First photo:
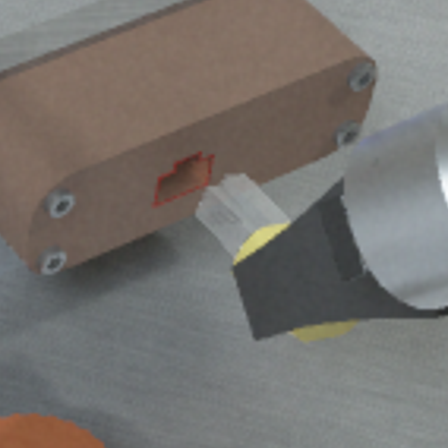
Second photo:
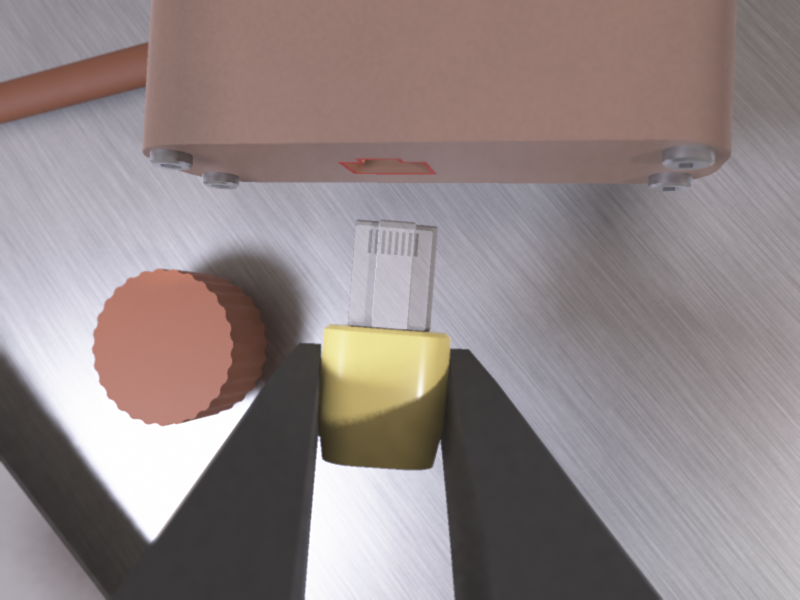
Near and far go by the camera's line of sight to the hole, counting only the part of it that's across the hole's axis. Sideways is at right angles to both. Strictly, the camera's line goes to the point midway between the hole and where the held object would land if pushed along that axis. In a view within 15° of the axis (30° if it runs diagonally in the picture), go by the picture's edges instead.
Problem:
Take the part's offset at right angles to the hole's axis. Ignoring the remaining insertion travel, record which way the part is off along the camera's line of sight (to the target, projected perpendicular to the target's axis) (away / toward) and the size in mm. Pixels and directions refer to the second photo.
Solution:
Toward, 3 mm
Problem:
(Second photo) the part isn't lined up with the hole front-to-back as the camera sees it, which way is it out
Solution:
forward, toward the camera
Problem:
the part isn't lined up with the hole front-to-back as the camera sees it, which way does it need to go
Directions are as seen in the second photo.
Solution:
back, away from the camera
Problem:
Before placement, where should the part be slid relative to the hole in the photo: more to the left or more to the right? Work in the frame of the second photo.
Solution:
It should be slid more to the left.
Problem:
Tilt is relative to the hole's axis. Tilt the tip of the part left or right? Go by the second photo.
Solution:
Left
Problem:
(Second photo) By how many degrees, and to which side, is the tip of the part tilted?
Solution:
1.6° to the right
